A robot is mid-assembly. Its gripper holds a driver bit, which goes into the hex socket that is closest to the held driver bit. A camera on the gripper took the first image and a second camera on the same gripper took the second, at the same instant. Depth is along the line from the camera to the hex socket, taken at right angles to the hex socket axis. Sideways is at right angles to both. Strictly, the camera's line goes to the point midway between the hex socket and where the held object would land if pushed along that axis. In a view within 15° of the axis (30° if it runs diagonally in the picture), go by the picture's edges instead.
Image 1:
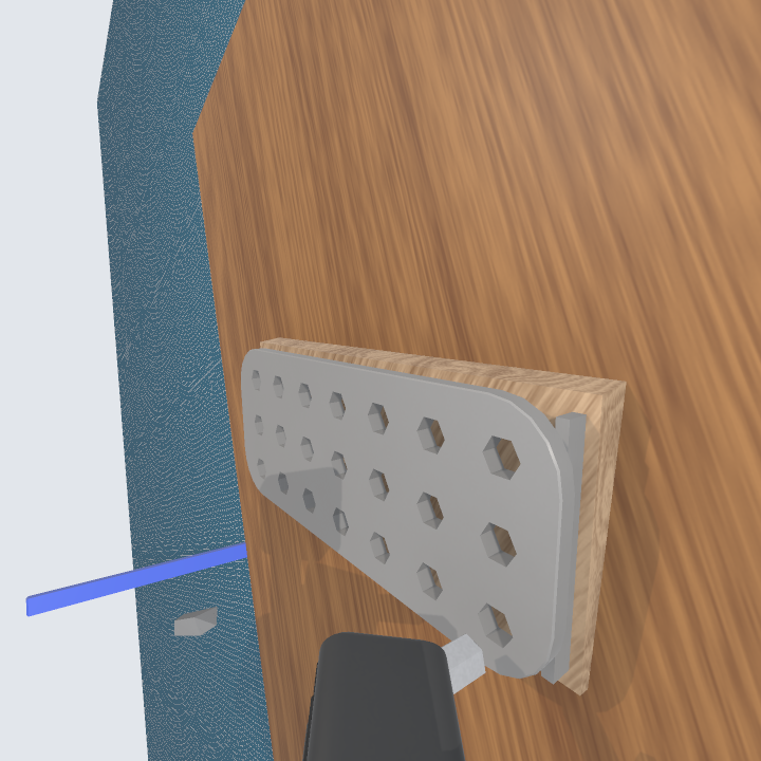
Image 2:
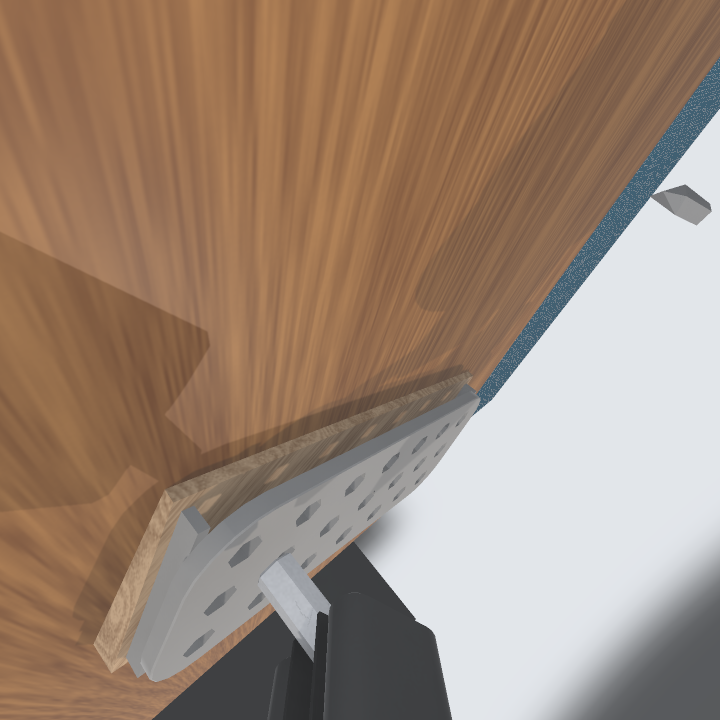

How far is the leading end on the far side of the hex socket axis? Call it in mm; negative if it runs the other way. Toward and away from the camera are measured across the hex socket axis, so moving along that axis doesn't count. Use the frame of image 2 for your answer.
-2.8
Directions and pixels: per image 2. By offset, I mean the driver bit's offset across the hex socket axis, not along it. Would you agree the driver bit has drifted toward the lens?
Yes
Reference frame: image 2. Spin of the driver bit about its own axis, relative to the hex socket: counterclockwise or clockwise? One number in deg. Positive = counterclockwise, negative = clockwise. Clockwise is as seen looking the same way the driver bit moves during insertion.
-13
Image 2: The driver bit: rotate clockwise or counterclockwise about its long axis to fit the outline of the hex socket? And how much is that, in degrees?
13° counterclockwise
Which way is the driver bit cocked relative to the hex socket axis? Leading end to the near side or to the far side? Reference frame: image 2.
Near side
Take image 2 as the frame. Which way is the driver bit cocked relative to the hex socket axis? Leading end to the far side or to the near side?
Near side
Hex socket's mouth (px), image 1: (494, 625)
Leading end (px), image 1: (471, 654)
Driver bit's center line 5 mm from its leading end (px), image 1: (455, 664)
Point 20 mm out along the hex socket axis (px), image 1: (431, 669)
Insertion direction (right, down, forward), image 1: [0.79, -0.12, 0.61]
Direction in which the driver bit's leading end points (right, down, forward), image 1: [0.79, -0.06, 0.60]
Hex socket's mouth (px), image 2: (246, 551)
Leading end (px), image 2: (272, 566)
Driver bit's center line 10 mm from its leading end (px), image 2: (301, 605)
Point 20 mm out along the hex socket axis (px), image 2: (302, 624)
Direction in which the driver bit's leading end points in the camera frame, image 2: [-0.68, -0.63, 0.37]
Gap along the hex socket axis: 7.5 mm
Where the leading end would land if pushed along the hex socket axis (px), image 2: (251, 540)
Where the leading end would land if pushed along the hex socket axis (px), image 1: (493, 638)
